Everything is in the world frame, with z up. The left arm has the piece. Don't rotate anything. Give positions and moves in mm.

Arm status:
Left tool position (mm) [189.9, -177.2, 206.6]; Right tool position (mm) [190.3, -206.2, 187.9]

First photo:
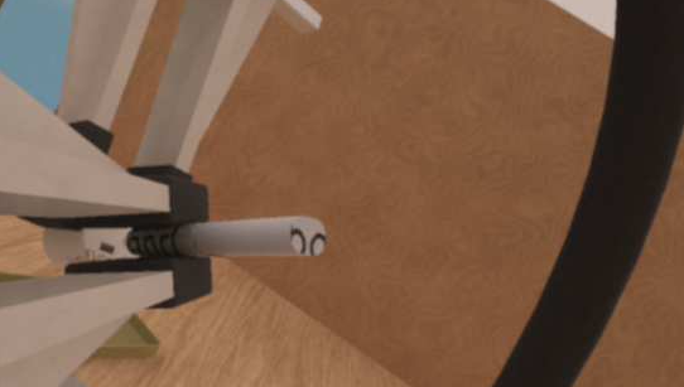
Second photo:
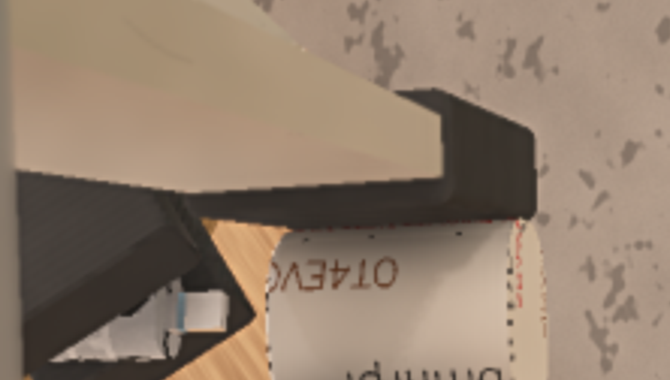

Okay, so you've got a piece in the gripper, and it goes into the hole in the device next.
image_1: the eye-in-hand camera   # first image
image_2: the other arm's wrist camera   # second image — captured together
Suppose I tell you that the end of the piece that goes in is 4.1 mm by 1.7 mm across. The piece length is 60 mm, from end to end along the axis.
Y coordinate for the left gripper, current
-177.2 mm
